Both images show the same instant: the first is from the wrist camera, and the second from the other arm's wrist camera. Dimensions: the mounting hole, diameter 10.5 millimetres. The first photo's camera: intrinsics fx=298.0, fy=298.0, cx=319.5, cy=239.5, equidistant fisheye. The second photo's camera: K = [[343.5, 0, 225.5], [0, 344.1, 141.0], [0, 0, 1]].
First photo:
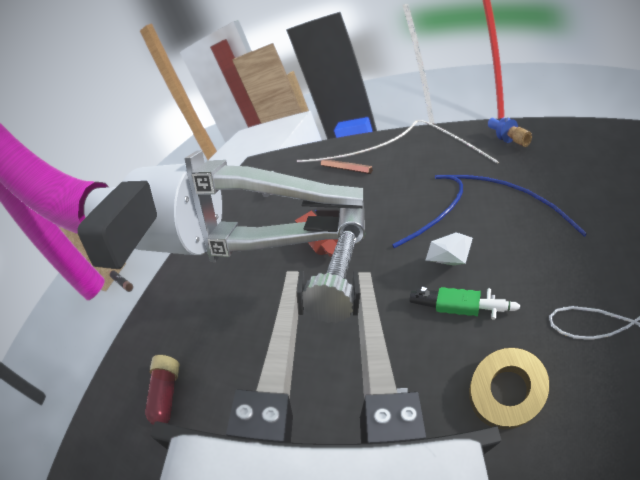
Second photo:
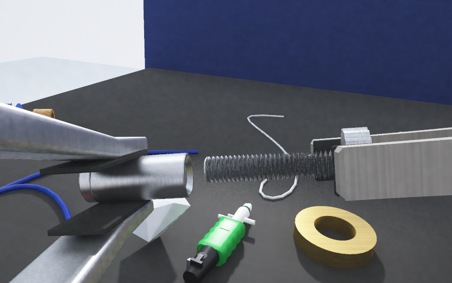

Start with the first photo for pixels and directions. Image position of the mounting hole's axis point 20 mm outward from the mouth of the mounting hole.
(350, 252)
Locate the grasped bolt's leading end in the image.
(347, 237)
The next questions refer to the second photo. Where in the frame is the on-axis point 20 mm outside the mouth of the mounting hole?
(240, 171)
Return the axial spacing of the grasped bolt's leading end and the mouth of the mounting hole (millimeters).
7.6
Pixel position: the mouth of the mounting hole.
(188, 175)
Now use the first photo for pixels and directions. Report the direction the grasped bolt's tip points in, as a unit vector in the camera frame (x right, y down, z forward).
[0.24, -0.53, 0.81]
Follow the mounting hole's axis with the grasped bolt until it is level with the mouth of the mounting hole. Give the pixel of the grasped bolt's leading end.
(348, 230)
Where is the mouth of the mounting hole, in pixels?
(351, 233)
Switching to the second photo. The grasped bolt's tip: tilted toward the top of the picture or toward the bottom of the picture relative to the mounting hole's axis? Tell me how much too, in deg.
1° up
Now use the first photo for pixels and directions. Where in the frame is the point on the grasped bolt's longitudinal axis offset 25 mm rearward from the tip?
(339, 262)
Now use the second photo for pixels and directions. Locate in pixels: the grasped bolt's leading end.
(207, 169)
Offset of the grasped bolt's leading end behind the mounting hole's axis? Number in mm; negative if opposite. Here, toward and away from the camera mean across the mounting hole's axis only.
-2.4
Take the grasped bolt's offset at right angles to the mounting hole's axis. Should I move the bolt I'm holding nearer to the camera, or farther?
I should move it farther.
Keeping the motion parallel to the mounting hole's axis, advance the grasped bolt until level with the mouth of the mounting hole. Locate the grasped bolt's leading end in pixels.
(187, 170)
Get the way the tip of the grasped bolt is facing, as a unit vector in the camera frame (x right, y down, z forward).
[-0.97, 0.06, 0.24]
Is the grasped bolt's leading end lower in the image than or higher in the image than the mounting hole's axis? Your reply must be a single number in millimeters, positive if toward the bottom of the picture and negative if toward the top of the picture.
-1.6
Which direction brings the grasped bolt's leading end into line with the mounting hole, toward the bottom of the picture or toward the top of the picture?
Down
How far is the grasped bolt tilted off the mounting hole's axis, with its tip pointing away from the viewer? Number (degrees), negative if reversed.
8
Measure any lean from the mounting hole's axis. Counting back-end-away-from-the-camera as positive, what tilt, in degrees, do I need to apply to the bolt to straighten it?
8 degrees
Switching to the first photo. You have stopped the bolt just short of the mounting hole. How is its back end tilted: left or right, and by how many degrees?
Left, 8°
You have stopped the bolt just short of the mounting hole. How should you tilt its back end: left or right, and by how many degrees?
Right, 8°
